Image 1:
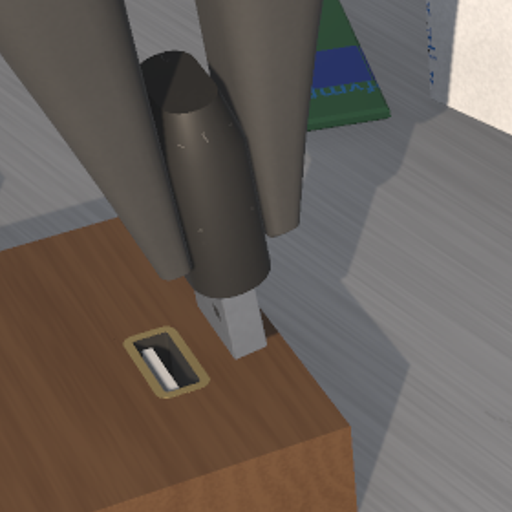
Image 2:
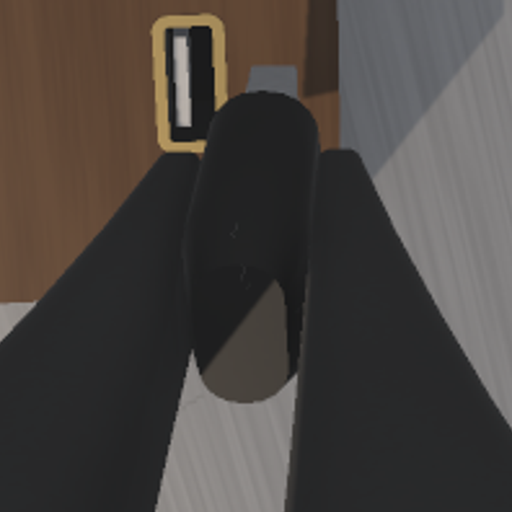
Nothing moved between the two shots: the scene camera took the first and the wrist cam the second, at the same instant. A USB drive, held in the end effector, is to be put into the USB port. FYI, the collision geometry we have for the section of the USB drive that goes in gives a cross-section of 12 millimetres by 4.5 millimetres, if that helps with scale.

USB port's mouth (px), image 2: (190, 84)
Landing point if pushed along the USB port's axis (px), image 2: (275, 105)
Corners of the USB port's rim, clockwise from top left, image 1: (131, 342), (166, 331), (201, 381), (165, 393)
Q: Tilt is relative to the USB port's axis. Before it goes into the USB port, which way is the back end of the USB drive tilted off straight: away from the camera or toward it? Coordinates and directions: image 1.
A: The back end is tilted 7° toward the camera.
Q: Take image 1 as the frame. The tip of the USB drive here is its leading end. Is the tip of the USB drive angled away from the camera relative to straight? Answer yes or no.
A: yes
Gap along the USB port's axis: 4.2 mm
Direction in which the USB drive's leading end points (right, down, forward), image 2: [0.01, -0.41, 0.91]
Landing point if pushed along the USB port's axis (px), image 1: (235, 353)
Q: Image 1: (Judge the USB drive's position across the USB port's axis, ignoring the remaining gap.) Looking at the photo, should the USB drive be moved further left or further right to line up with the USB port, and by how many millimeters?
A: Further left, 8.8 mm
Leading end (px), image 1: (232, 326)
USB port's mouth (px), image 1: (166, 361)
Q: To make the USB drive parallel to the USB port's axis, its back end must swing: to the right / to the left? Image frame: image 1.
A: Right
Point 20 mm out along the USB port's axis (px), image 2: (188, 160)
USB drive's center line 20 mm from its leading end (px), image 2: (260, 219)
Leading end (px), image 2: (276, 120)
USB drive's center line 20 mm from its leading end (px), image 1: (204, 204)
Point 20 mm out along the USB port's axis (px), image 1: (147, 229)
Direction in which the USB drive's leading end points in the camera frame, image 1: [0.12, 0.72, 0.68]
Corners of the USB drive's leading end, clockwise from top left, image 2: (250, 65), (296, 64), (301, 173), (257, 173)
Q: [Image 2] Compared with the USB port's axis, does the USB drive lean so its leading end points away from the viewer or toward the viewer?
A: Toward
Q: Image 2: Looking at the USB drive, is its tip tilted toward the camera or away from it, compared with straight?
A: toward
